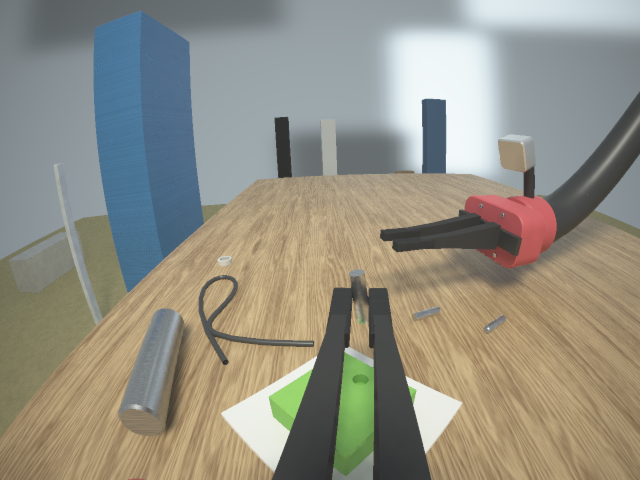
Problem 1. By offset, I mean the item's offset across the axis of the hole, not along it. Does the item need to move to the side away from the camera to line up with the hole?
No
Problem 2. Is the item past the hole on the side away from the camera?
Yes
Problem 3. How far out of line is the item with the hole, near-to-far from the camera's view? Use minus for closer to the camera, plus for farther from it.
+1.9 mm
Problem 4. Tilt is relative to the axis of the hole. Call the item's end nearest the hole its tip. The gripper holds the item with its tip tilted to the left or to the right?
The tip is tilted to the right.
